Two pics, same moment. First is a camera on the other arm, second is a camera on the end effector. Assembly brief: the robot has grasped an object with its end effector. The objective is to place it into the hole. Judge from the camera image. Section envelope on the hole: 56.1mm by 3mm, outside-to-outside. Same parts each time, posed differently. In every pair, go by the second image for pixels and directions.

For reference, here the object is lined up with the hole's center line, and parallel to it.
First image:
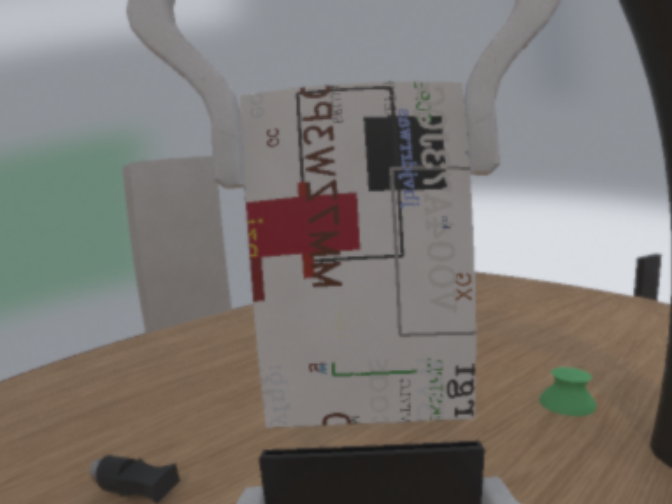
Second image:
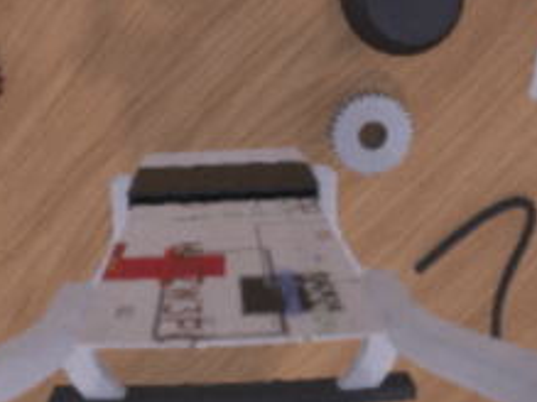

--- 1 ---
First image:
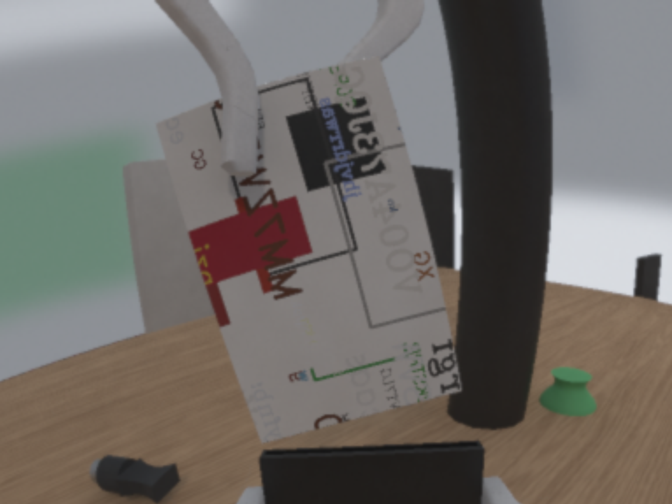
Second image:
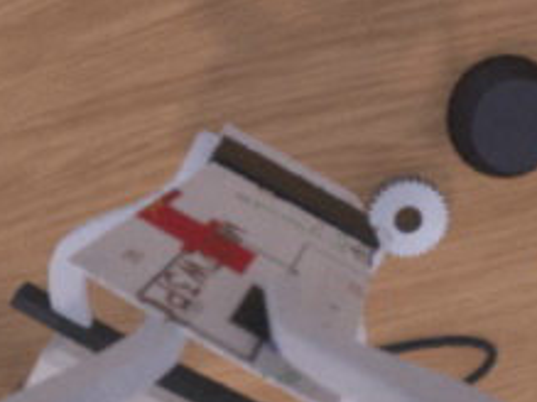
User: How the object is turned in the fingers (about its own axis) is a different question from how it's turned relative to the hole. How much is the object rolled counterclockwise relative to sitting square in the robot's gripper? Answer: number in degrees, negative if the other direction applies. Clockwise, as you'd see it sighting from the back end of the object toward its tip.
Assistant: -27.7
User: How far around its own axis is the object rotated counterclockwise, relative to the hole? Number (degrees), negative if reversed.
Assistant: 3.6
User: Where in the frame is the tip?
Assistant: (293, 206)
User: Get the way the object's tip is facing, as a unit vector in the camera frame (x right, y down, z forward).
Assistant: [0.31, -0.24, 0.92]

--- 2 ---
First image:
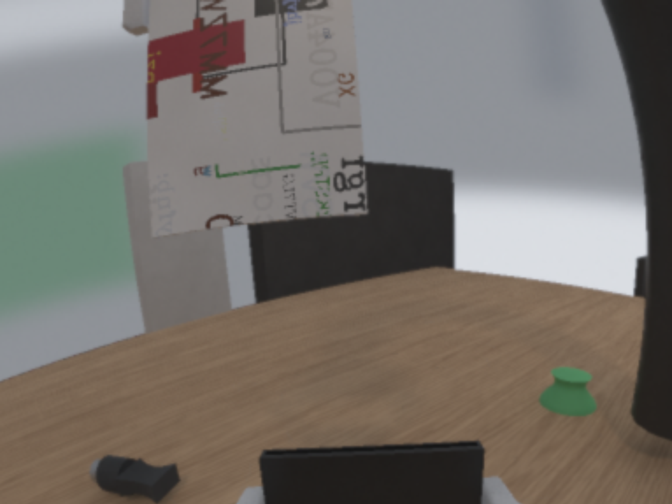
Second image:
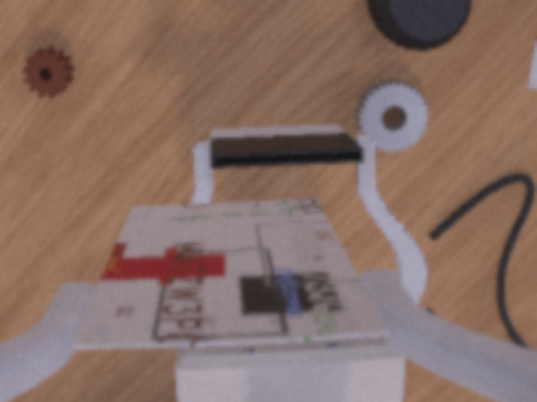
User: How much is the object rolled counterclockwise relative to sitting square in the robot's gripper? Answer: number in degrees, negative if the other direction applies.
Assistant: 0.0
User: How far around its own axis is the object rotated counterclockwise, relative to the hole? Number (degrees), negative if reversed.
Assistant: 0.0
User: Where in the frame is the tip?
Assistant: (224, 204)
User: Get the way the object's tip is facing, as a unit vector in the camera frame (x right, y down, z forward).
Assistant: [0.02, -0.25, 0.97]

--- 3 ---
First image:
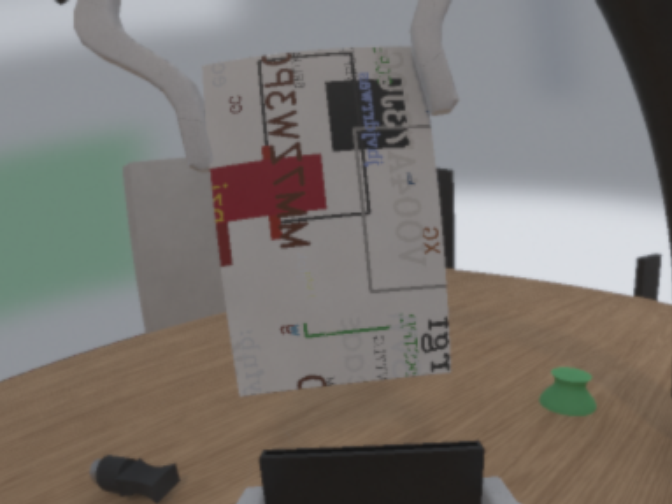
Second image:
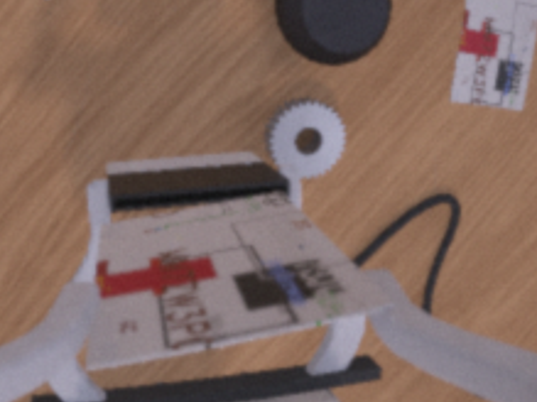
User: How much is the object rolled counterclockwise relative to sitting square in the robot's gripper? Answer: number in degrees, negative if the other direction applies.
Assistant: 6.1
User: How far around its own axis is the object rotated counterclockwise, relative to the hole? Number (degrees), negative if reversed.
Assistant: 6.1
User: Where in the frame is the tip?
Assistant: (192, 209)
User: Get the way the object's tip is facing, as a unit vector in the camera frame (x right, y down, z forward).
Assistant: [-0.12, -0.23, 0.97]
